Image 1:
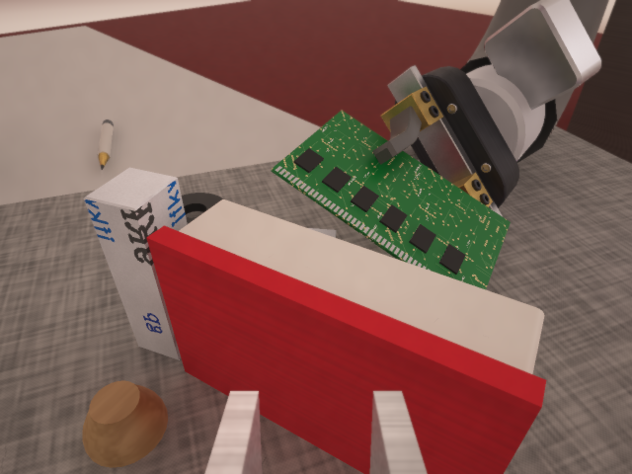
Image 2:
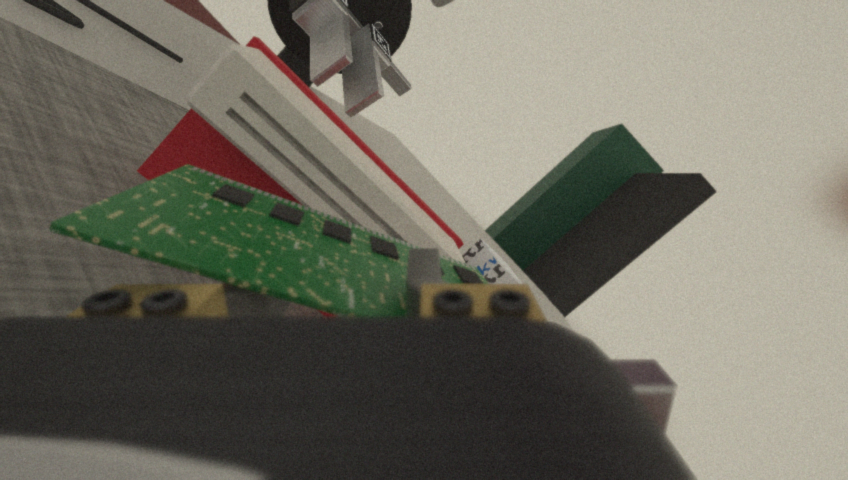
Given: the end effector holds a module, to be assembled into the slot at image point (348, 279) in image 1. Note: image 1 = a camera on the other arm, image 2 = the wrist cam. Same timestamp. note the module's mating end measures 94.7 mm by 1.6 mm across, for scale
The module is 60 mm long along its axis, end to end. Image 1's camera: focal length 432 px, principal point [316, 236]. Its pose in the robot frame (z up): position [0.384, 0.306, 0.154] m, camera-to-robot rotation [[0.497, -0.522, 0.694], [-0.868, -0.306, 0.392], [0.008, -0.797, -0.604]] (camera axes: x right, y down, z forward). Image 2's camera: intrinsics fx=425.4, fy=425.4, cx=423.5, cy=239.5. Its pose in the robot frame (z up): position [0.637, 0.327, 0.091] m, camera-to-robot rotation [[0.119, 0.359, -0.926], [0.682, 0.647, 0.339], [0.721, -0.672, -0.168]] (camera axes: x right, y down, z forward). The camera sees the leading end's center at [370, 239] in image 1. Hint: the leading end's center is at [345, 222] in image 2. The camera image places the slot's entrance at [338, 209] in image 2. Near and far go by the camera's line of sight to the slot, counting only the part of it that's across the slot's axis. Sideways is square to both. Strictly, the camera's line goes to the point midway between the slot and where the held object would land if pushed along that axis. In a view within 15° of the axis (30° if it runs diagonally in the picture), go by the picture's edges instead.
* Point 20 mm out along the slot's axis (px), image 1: [371, 248]
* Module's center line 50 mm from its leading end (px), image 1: [415, 176]
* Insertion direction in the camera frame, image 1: [-0.50, 0.52, -0.69]
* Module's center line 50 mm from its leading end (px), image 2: [343, 289]
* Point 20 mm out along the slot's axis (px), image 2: [334, 227]
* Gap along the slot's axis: 21 mm
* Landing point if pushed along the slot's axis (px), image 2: [348, 204]
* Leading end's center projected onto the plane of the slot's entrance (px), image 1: [346, 270]
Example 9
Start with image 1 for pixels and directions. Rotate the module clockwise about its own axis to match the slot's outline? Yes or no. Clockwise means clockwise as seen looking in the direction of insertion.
Yes
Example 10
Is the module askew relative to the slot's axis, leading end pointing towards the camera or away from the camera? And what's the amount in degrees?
Away, 3°
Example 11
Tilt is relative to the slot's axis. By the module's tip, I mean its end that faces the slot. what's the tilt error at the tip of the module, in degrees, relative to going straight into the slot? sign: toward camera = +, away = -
-3°
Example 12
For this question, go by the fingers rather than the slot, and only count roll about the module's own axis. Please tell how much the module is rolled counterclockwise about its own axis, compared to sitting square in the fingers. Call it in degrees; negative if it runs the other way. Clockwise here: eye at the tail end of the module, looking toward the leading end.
-24
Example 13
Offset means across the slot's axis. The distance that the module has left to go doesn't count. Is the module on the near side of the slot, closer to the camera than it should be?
Yes
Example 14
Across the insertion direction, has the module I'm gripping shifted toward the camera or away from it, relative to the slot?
It has shifted toward the camera.
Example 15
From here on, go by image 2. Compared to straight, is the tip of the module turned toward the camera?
No
